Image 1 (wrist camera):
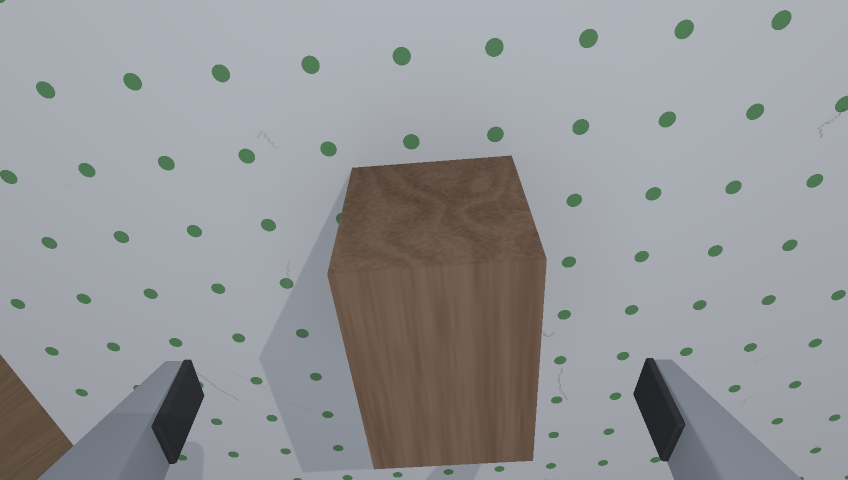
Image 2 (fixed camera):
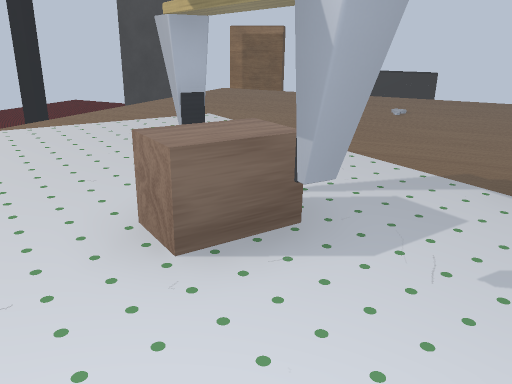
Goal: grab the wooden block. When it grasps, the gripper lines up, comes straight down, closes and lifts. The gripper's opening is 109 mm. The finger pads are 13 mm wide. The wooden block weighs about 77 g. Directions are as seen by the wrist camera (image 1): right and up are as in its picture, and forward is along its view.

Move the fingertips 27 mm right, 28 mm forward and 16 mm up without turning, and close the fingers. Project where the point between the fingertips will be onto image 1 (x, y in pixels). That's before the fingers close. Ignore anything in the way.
(508, 297)

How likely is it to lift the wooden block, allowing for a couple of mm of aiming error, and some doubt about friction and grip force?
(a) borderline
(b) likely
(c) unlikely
b

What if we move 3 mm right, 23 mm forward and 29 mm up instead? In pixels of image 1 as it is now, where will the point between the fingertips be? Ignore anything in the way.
(430, 257)

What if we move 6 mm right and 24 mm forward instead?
(442, 354)
